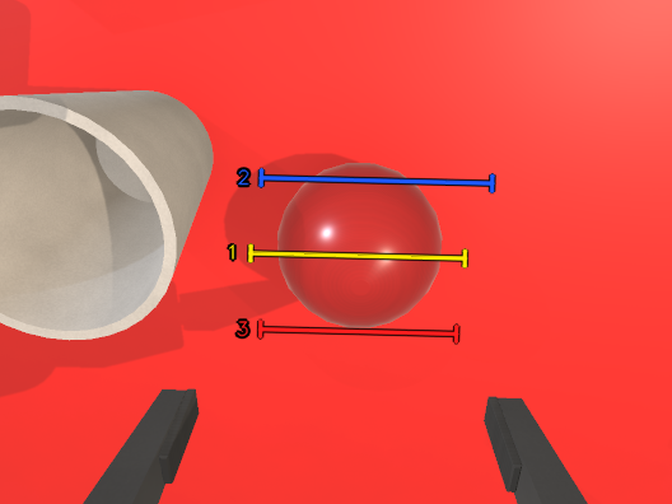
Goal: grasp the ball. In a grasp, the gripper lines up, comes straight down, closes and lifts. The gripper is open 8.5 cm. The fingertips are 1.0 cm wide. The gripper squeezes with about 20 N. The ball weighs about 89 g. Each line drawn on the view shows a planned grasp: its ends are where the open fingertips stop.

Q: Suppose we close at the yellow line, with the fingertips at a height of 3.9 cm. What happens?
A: It's held firmly, and lifts cleanly.
